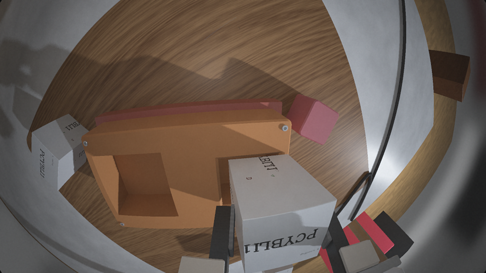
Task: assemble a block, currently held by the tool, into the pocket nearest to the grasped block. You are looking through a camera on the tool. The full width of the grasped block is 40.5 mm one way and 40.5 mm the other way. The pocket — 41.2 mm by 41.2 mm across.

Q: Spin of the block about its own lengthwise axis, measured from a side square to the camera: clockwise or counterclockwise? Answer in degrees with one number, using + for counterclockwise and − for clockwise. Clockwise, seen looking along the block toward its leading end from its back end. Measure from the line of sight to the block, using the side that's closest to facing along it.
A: -23
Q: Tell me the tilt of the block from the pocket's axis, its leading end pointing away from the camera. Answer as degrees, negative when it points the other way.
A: 6
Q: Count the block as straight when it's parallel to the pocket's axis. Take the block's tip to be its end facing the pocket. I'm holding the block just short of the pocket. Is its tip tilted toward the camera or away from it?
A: Away from the camera.
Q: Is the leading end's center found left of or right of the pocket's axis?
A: right
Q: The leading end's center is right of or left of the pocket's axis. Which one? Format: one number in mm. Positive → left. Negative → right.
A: -6
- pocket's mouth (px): [249, 182]
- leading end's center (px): [258, 183]
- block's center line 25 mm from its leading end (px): [269, 204]
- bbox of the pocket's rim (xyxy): [218, 154, 279, 206]
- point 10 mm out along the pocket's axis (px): [252, 191]
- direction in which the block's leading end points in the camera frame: [-0.16, -0.26, 0.95]
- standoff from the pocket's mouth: 3 mm
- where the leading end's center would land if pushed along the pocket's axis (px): [257, 181]
